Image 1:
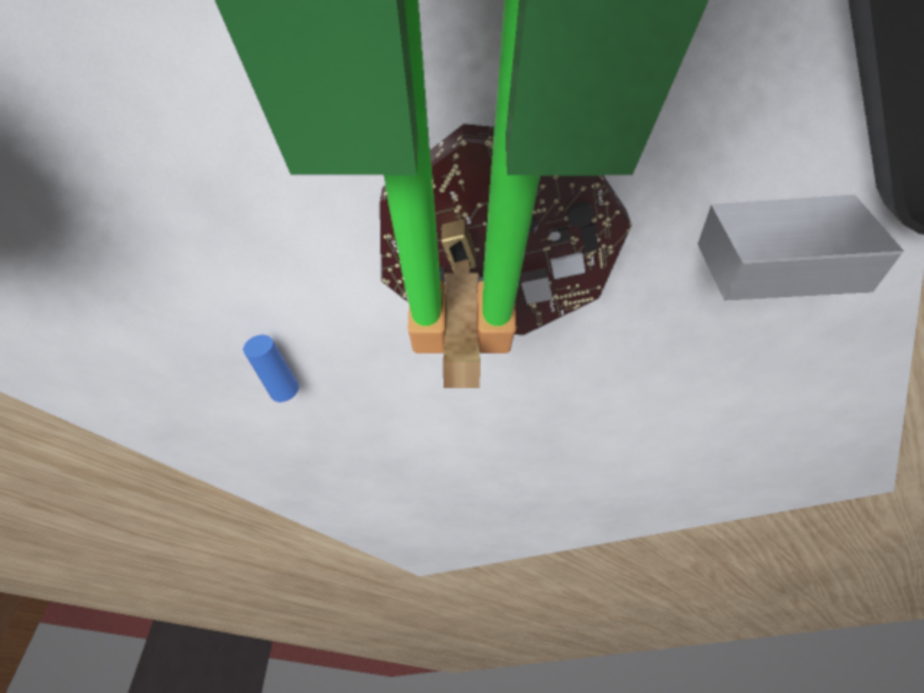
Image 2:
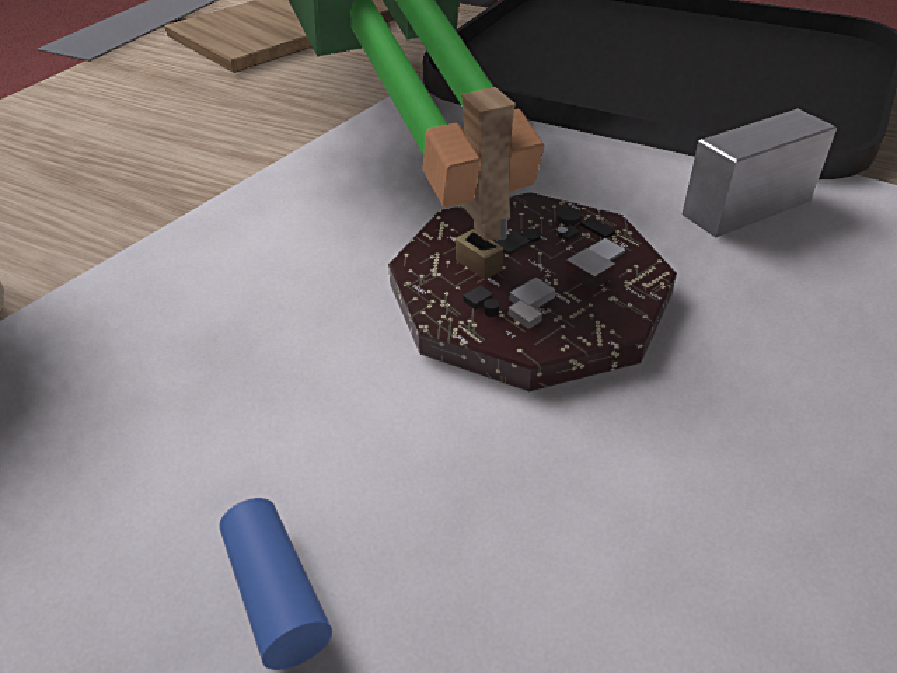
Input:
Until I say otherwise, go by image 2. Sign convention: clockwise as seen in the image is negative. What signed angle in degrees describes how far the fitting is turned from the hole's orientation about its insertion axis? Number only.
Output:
-16
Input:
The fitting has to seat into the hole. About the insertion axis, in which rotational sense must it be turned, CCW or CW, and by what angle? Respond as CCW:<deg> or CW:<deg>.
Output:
CCW:16
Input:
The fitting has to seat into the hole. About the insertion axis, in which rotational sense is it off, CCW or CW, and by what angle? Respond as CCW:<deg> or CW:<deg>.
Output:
CW:16
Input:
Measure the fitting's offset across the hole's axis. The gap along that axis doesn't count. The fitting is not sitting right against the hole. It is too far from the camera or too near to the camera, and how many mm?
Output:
Too near to the camera, by 2.0 mm.
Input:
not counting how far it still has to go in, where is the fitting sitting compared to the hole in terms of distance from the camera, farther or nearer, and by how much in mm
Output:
nearer, 2.0 mm
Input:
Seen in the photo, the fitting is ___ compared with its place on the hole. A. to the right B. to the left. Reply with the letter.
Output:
A
